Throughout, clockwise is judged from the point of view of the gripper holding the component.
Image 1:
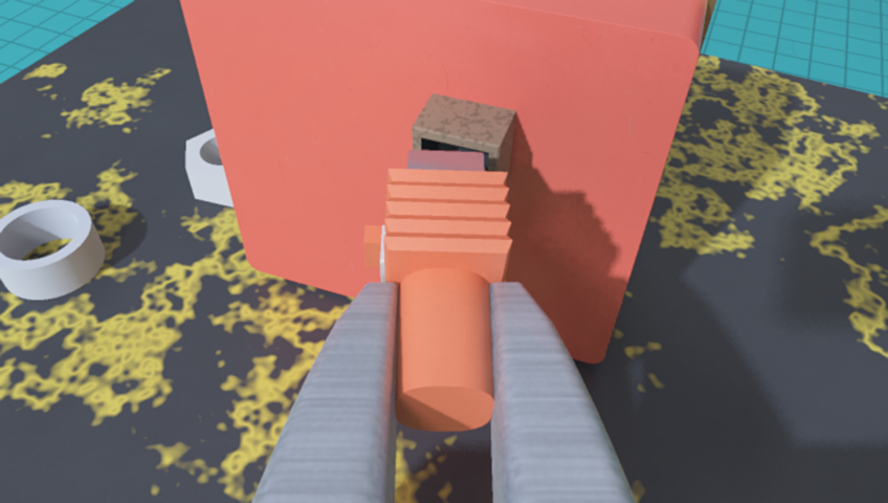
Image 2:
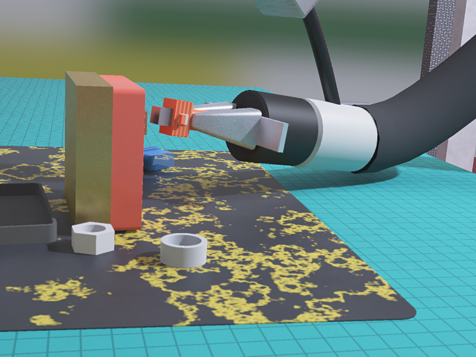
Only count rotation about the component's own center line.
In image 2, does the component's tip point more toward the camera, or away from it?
toward
